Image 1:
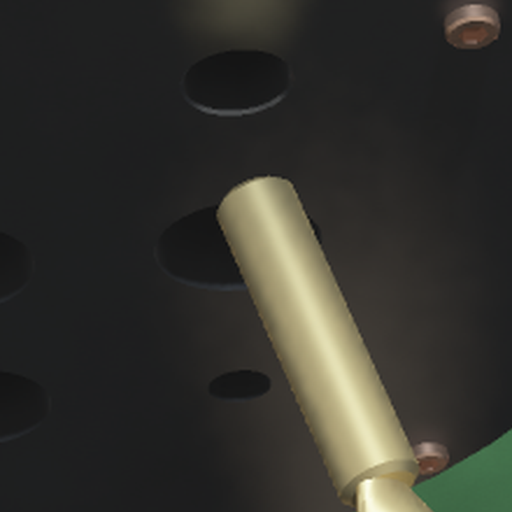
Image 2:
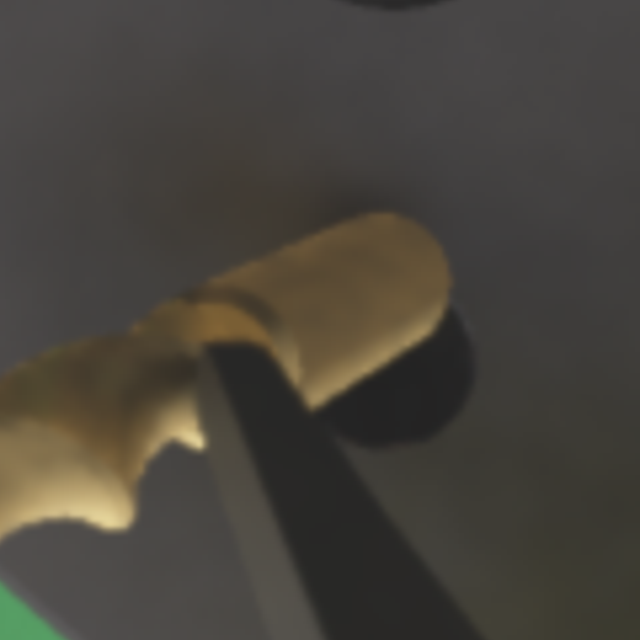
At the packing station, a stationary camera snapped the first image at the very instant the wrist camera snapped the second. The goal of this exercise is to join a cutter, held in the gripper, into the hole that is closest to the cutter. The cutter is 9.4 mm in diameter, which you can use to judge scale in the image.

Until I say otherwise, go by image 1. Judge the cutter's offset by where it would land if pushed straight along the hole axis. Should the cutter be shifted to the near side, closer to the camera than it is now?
Yes

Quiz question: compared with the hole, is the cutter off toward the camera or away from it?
Away from it

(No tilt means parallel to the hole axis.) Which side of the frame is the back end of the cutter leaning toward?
Right

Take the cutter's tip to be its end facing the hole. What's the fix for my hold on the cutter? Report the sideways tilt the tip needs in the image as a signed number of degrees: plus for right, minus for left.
15°
